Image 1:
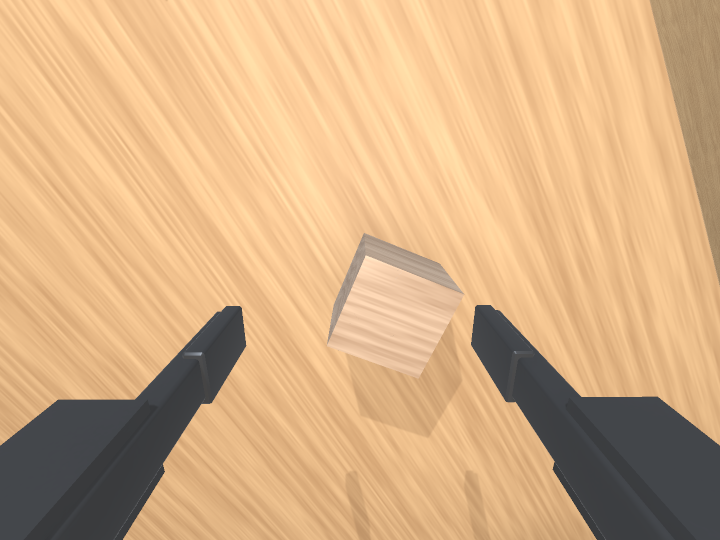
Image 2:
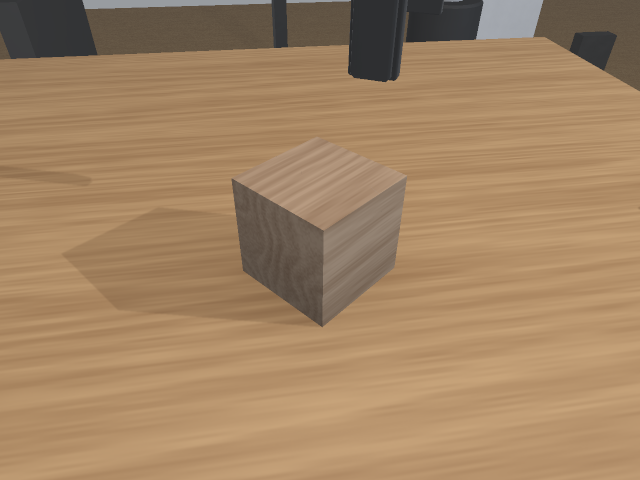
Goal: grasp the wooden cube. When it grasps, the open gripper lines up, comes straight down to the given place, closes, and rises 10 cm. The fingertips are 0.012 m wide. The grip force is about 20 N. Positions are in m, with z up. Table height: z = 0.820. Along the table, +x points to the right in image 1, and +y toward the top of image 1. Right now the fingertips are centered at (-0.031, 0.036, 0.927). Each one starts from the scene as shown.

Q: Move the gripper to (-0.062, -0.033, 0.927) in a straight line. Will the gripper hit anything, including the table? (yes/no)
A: no

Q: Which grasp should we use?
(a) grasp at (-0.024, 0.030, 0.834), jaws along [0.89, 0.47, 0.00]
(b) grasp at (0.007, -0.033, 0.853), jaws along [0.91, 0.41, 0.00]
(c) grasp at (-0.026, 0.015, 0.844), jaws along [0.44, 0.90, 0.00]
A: (c)

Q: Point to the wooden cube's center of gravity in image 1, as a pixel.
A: (389, 300)

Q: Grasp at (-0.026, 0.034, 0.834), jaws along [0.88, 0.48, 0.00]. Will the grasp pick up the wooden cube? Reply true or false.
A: false

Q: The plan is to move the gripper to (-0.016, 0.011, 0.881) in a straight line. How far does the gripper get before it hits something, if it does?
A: All the way

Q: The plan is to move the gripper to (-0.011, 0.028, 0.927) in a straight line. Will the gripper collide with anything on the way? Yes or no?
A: No

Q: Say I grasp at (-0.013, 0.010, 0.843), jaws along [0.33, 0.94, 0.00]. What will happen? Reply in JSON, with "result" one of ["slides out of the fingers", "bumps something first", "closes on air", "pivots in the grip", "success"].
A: {"result": "success"}

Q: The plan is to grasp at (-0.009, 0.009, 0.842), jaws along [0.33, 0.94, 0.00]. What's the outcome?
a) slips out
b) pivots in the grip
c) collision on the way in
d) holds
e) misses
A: d

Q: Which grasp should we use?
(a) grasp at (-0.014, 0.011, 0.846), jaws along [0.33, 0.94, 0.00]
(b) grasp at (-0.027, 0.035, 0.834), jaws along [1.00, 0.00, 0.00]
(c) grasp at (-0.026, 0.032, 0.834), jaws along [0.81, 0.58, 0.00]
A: (a)

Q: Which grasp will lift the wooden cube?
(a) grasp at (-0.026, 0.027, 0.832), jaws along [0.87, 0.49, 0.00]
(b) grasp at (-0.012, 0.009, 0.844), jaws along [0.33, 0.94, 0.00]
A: (b)

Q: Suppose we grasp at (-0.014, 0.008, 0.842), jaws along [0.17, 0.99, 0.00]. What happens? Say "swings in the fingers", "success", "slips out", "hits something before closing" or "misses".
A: success
